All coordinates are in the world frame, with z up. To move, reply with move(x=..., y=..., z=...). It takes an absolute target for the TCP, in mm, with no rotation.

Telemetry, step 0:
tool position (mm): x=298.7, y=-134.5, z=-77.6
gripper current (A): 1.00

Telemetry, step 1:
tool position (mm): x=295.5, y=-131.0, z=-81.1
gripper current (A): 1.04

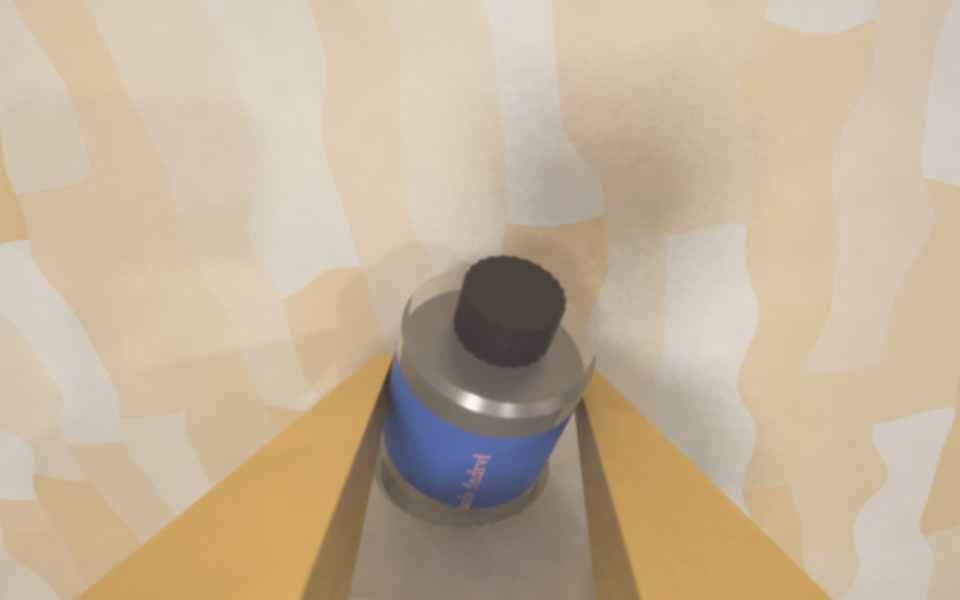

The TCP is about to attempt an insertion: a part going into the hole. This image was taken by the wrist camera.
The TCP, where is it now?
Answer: x=295.5, y=-131.0, z=-81.1

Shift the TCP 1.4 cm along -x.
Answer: move(x=281.5, y=-131.0, z=-81.1)
